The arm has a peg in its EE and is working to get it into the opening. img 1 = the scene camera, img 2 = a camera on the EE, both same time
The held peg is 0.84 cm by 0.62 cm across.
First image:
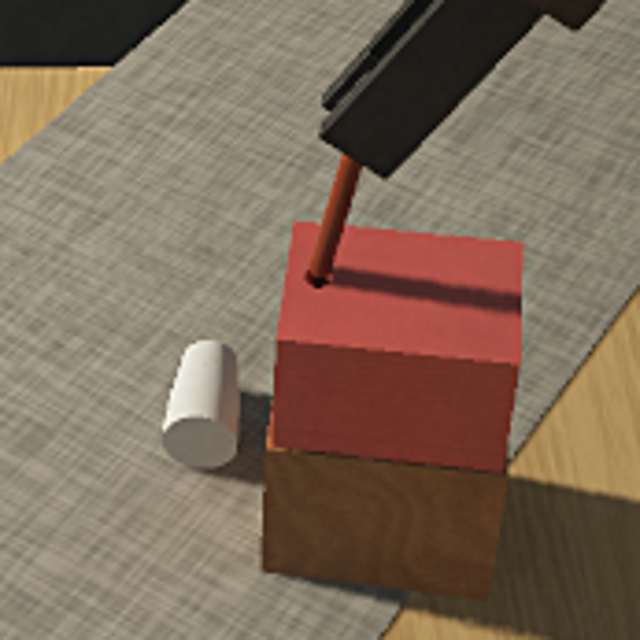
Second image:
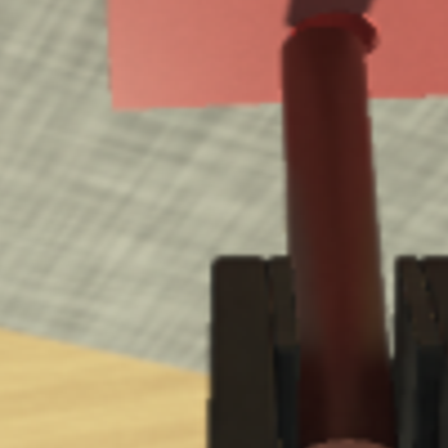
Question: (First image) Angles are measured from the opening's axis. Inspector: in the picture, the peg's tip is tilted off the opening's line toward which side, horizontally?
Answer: Left
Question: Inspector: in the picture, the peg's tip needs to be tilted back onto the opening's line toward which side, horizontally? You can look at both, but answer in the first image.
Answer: Right
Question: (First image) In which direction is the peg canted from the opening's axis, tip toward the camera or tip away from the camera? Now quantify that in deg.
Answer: Toward, 5°
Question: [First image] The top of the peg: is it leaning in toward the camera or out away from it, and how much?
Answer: Out away from the camera, 5 degrees
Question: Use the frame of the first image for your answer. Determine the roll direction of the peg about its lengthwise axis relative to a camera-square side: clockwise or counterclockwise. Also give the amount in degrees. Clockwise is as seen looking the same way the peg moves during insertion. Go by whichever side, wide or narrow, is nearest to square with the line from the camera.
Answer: Can't tell exactly from this view: probably between 3° clockwise and 39° counterclockwise. A closer look or another angle would help.
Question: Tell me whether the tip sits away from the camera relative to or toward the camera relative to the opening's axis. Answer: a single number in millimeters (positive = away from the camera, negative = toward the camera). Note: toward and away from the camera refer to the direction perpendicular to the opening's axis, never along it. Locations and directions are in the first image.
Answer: +1.3
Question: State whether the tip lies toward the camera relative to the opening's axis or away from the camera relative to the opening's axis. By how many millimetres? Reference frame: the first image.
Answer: Away, 1.3 mm
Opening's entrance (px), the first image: x=319, y=276
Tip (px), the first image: x=319, y=268
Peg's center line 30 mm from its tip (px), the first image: x=346, y=180
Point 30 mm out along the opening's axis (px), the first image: x=324, y=192
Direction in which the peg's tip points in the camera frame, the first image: [-0.16, 0.78, 0.60]
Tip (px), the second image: x=322, y=52
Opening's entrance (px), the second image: x=333, y=39
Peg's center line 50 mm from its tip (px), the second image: x=343, y=422
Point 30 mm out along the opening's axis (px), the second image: x=371, y=279
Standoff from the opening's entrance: 1.8 mm
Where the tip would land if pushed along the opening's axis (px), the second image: x=320, y=39
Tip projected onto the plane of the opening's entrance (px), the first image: x=319, y=273
